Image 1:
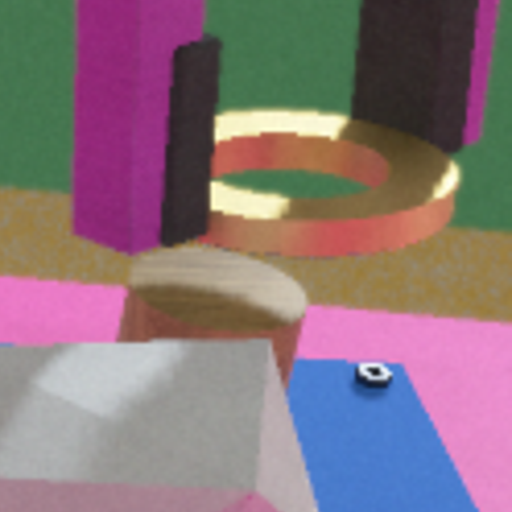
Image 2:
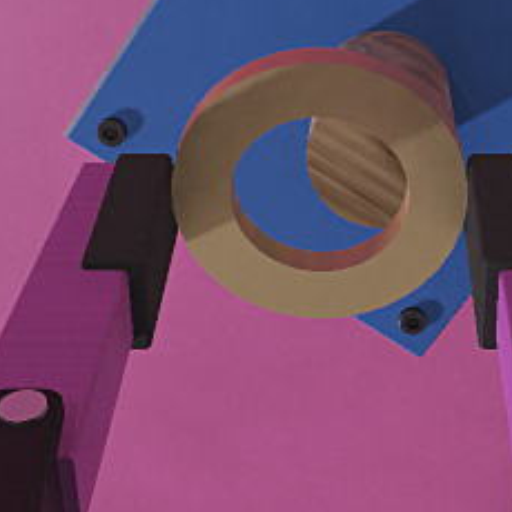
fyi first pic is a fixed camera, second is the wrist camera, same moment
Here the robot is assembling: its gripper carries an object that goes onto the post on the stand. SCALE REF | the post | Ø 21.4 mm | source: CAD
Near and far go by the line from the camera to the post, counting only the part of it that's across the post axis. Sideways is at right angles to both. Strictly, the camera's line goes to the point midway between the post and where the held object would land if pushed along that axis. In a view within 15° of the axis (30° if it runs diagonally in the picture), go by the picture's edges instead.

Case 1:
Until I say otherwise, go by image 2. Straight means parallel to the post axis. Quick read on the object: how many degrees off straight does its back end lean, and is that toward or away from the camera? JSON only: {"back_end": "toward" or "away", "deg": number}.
{"back_end": "away", "deg": 8.3}
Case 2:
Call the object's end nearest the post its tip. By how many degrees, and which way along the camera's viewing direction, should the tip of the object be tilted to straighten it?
8.3° away from the camera
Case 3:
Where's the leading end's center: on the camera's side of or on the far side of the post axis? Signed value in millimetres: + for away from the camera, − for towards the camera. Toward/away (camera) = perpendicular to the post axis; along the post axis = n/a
-1
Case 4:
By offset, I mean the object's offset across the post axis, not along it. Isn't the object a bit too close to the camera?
Yes
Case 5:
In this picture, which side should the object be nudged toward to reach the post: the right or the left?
It should be nudged toward the right.
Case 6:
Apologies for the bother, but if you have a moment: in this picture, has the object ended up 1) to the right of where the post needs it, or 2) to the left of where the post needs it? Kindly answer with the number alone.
2
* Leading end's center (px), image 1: (288, 201)
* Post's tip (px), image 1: (217, 289)
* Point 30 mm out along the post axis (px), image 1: (266, 68)
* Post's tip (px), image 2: (382, 157)
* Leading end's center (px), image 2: (320, 178)
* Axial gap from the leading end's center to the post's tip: 11 mm
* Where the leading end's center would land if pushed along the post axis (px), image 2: (324, 149)
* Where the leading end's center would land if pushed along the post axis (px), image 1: (271, 278)
